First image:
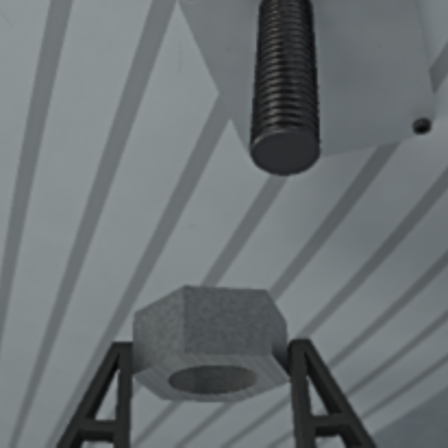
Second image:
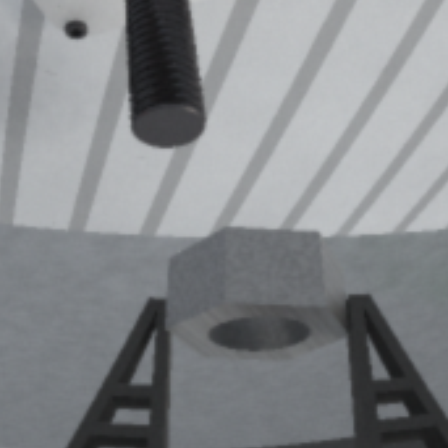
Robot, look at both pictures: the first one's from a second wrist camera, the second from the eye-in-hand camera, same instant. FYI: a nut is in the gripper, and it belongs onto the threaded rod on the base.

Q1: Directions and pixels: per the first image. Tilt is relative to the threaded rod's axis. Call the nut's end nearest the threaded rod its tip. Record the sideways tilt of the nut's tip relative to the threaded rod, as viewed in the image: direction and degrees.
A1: Left, 7°

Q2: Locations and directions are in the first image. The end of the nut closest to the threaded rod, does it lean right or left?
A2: It leans left.

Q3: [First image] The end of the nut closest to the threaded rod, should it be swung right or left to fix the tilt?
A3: It should be swung right.

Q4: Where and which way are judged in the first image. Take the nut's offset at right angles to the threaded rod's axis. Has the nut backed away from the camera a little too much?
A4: Yes

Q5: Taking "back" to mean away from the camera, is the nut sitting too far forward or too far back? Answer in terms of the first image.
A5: too far back

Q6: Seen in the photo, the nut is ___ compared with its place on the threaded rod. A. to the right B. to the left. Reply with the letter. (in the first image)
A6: B

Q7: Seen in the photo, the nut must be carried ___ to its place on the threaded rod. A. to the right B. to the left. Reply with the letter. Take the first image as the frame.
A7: A
